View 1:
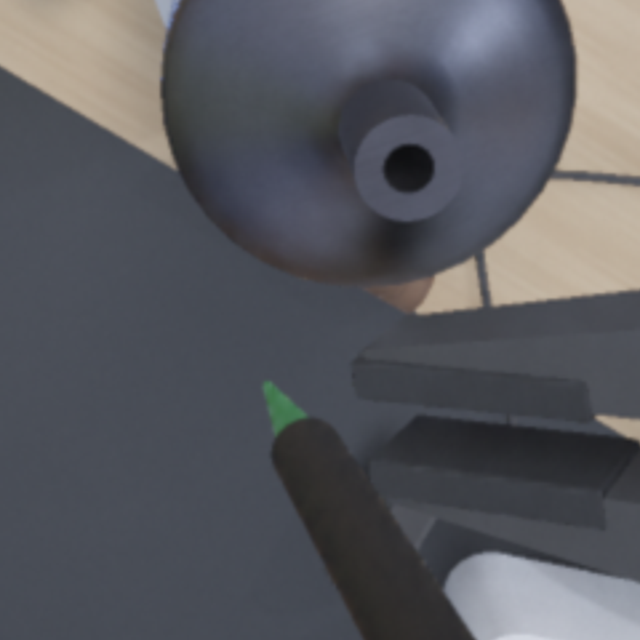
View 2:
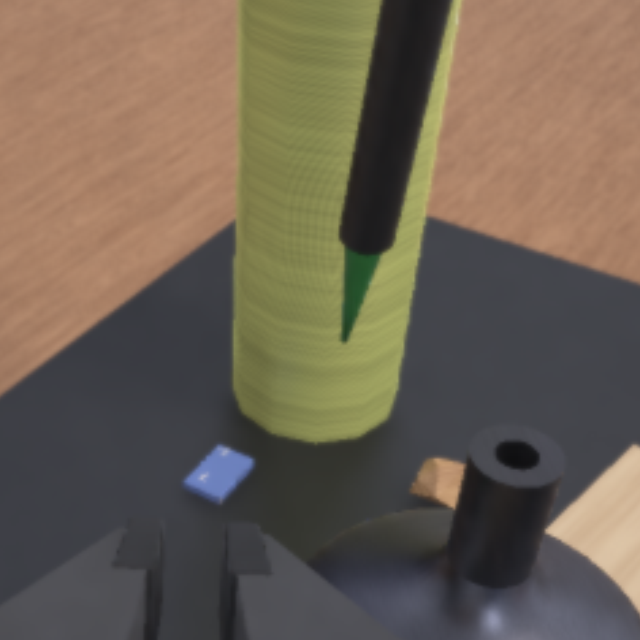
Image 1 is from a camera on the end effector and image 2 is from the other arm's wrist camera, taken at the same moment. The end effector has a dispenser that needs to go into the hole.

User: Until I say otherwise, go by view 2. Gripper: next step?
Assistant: Tilt the dispenser's tail end 5° left and 9° away from the camera, pivoting on its tip. Shift the dispenser 2.60 cm right and 1.48 cm towards the camera. Then guide it straight in.
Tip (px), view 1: (267, 385)
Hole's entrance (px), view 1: (409, 168)
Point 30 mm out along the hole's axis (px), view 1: (453, 254)
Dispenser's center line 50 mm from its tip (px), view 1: (391, 594)
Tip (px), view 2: (344, 340)
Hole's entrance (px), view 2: (517, 454)
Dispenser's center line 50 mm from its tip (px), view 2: (411, 24)
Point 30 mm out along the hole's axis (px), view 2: (569, 261)
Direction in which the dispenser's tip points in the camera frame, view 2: [-0.02, 0.61, 0.79]
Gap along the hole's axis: 0.34 cm
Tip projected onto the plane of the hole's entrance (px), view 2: (342, 359)
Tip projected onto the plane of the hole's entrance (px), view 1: (266, 373)
